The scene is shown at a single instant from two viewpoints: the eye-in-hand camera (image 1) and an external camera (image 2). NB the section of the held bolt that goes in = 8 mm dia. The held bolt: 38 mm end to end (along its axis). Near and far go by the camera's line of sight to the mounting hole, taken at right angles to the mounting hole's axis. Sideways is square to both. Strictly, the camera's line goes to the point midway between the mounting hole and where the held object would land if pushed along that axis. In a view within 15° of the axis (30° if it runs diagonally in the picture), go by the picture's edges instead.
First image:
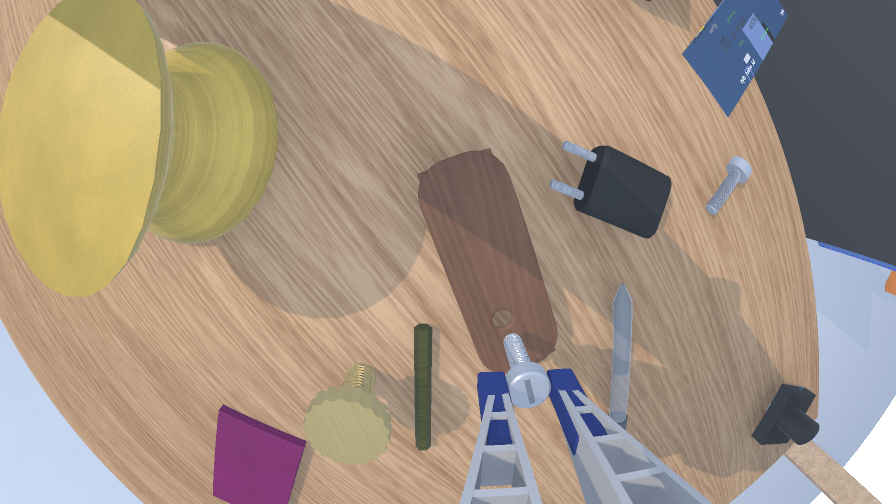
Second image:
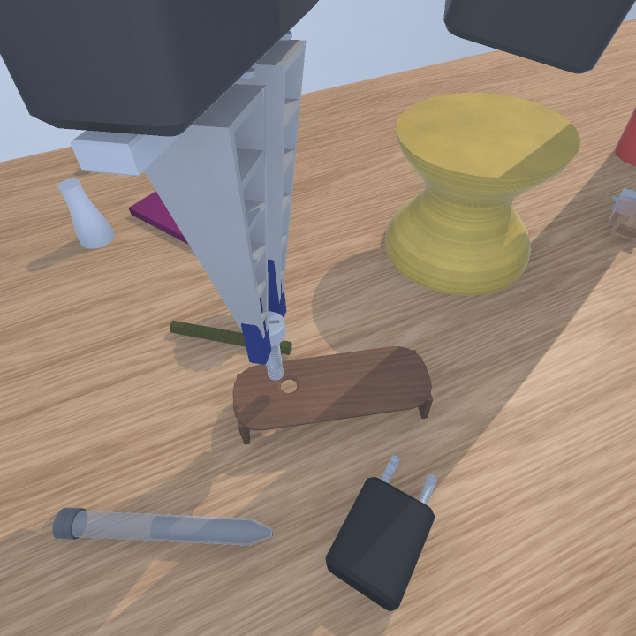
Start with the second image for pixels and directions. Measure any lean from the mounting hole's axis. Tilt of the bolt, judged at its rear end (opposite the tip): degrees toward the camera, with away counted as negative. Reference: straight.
-3.3°

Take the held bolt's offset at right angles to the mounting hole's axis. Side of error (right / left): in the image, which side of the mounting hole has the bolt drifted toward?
Left

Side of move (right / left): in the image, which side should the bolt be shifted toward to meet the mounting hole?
Right

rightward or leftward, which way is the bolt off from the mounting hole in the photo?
leftward
